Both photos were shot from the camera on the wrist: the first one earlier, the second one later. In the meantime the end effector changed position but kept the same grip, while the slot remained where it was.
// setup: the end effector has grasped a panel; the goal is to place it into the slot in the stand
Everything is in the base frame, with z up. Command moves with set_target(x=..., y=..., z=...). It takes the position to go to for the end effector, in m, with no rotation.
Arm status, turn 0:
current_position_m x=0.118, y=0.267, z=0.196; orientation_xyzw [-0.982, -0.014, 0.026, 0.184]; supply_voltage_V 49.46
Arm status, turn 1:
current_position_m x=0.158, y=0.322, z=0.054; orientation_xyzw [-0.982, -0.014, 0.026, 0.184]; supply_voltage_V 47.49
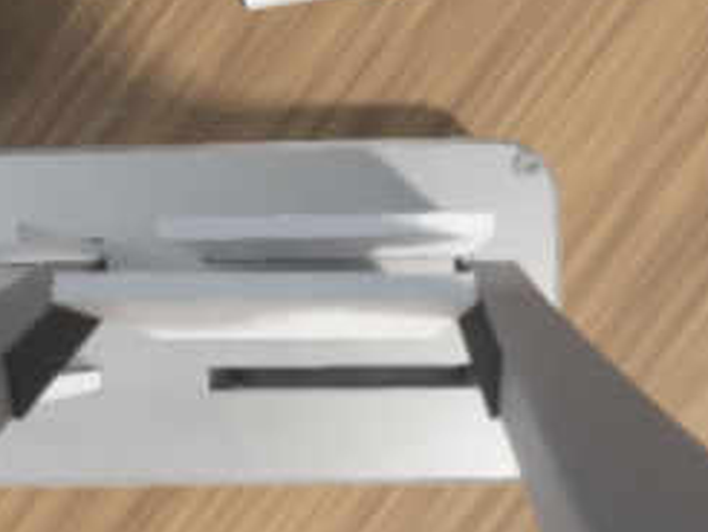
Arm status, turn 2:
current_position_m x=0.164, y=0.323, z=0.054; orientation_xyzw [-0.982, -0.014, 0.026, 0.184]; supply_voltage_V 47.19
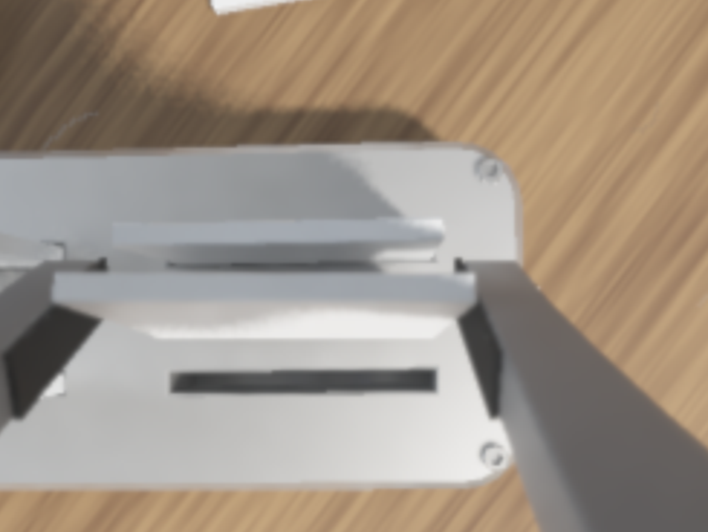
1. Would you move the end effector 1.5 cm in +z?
set_target(x=0.164, y=0.323, z=0.069)
